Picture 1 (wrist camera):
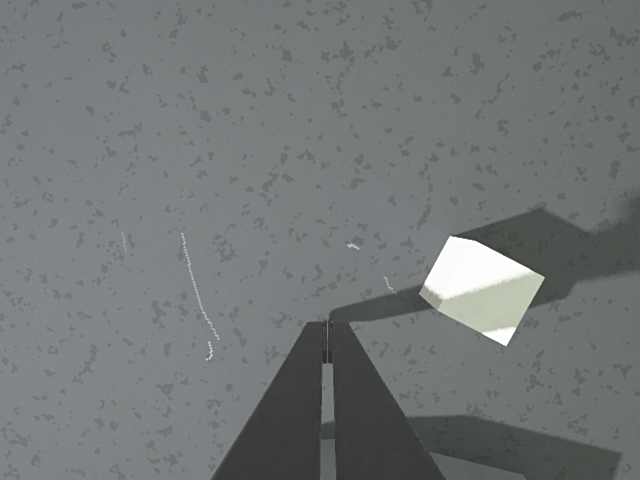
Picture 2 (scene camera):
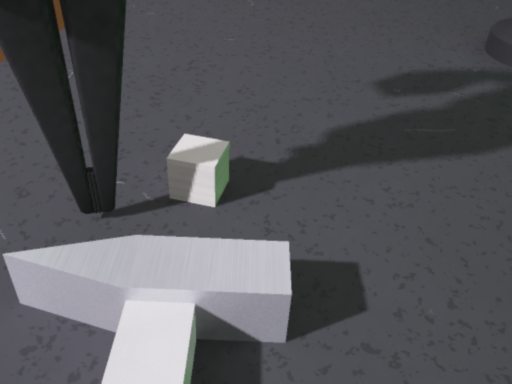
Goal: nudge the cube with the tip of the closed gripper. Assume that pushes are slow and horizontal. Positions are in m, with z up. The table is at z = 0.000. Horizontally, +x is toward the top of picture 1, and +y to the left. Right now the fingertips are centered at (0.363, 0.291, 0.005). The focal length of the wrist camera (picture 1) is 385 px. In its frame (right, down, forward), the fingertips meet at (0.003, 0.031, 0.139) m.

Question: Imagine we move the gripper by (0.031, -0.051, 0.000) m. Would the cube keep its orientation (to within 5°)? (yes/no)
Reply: no

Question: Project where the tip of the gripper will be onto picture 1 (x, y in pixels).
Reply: (471, 240)

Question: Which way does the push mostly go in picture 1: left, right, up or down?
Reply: right

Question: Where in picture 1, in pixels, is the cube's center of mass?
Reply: (475, 286)

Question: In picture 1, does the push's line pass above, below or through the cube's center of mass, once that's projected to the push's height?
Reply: Above it
